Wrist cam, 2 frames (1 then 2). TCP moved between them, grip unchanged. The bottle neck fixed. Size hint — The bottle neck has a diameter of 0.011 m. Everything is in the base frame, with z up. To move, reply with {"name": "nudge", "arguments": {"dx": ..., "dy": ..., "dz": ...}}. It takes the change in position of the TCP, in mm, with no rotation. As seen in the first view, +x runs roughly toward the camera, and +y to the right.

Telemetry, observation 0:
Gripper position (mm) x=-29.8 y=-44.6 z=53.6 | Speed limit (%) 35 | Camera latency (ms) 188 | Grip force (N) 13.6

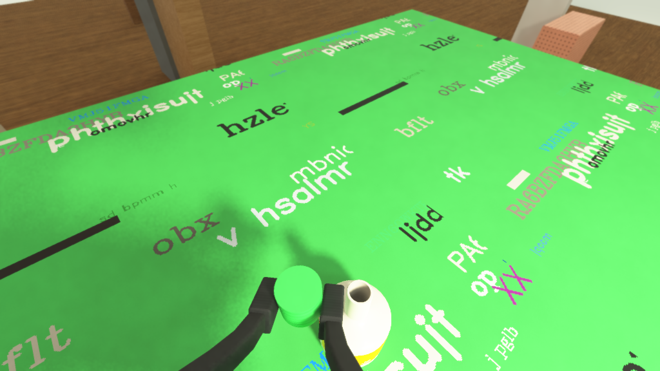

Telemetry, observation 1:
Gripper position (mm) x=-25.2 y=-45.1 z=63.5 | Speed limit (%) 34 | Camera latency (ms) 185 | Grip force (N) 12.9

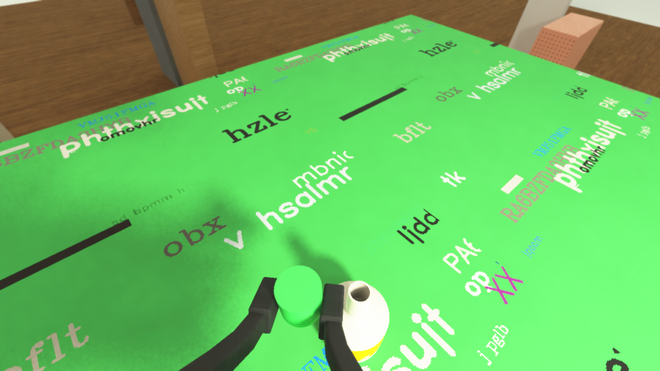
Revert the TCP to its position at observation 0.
{"name": "nudge", "arguments": {"dx": -4.6, "dy": 0.5, "dz": -9.9}}
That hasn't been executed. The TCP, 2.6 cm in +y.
{"name": "nudge", "arguments": {"dx": 0.0, "dy": 26.0, "dz": 0.0}}
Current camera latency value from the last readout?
185 ms
